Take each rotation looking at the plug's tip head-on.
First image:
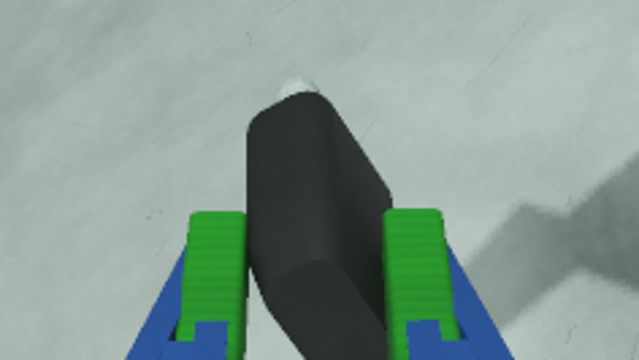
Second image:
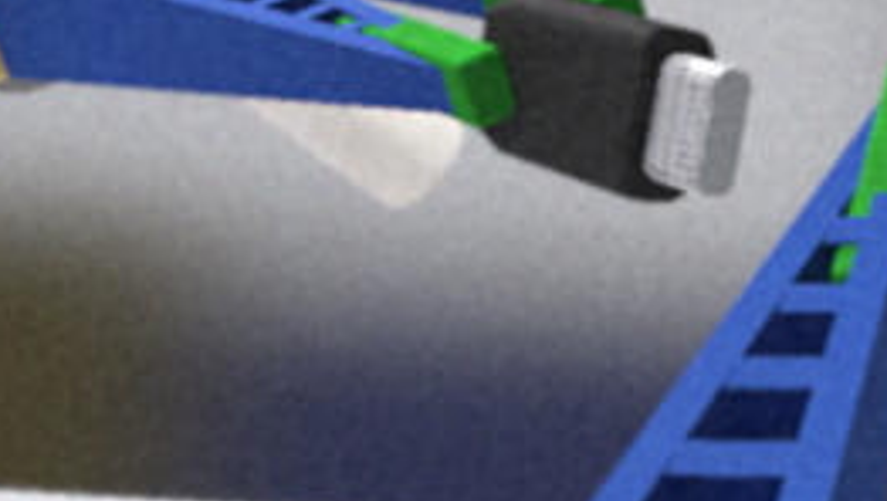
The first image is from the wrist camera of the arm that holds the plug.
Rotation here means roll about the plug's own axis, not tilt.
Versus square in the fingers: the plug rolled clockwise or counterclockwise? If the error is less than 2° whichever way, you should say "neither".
clockwise
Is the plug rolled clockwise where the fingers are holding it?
yes
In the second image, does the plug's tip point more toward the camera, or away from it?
toward
